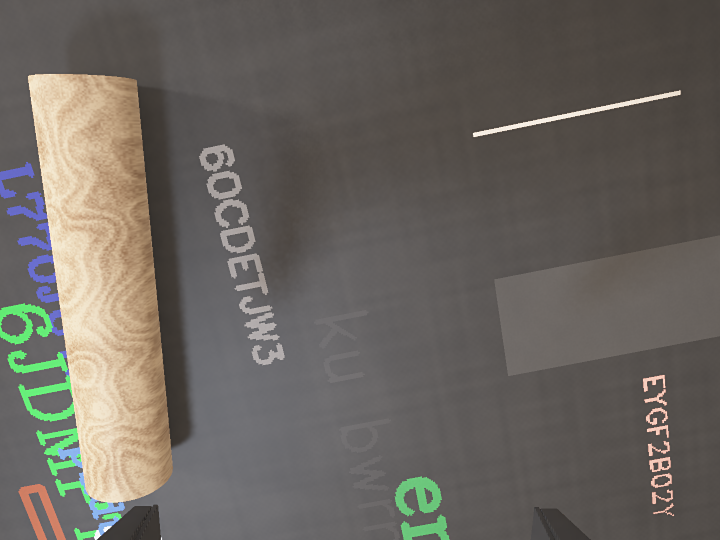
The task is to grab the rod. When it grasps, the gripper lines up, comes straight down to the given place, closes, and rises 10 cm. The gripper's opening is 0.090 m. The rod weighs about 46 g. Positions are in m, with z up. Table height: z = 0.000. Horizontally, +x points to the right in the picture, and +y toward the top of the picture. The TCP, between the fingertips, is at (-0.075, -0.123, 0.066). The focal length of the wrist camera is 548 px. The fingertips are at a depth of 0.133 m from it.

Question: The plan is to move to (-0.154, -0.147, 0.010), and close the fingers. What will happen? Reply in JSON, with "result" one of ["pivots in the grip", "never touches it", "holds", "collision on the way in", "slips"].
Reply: {"result": "holds"}

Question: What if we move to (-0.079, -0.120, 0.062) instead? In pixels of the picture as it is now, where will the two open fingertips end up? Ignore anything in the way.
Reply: (148, 501) and (513, 503)

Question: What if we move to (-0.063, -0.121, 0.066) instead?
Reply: (210, 513) and (582, 515)
